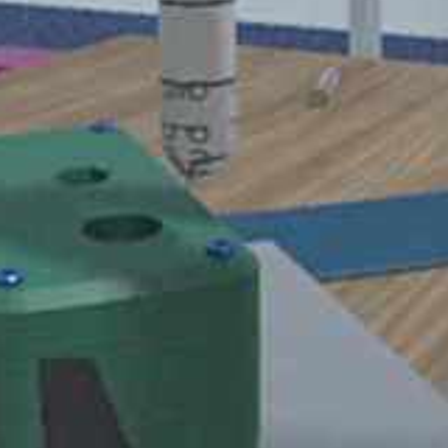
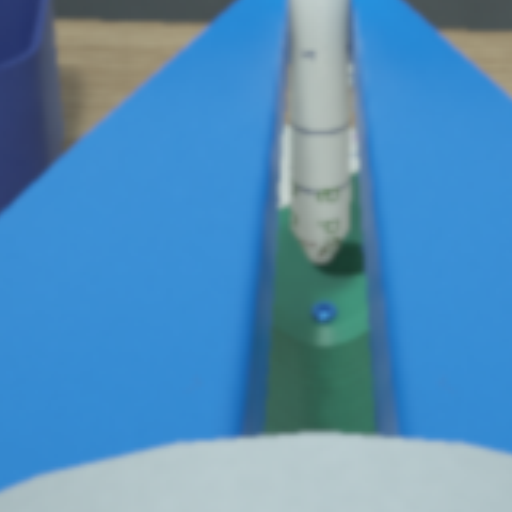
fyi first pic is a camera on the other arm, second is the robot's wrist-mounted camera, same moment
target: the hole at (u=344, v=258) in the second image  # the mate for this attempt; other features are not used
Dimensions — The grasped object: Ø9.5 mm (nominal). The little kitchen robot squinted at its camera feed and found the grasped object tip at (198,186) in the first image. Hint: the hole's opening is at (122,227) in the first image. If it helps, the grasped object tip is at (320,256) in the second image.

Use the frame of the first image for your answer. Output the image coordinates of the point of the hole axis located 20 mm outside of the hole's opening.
(115,85)

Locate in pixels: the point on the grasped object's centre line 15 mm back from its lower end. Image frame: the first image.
(197,69)

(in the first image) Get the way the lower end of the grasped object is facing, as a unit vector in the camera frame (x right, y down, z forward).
[0.04, 0.99, 0.15]

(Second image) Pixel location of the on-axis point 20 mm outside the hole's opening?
(340,153)

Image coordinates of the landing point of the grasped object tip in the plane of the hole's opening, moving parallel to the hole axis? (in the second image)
(321,305)

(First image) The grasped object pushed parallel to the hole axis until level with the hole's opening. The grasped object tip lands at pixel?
(200,250)

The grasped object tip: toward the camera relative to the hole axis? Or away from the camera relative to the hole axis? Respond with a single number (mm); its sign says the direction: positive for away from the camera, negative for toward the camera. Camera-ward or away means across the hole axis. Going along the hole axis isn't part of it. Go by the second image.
-13.4

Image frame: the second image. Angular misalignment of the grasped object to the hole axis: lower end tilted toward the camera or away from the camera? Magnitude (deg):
Away, 1°

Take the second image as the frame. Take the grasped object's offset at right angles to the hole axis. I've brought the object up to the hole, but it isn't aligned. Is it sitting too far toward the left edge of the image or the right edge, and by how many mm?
The left edge, 4.1 mm

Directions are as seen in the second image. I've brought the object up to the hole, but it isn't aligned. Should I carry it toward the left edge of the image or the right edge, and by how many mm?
The right edge, 4.1 mm
